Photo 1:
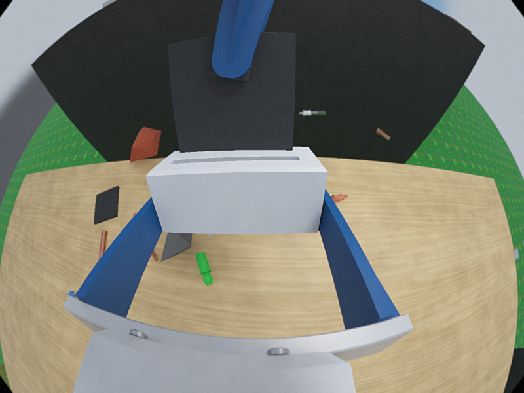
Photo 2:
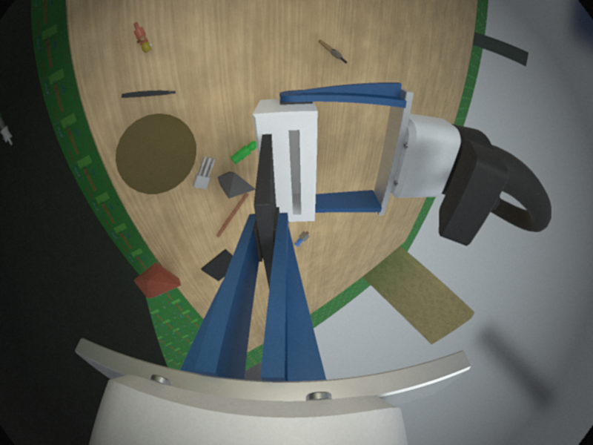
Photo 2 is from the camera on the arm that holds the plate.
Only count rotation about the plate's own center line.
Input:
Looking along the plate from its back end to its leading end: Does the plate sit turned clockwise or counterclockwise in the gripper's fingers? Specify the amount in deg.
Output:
2 degrees clockwise
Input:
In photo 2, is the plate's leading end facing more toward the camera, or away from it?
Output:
away
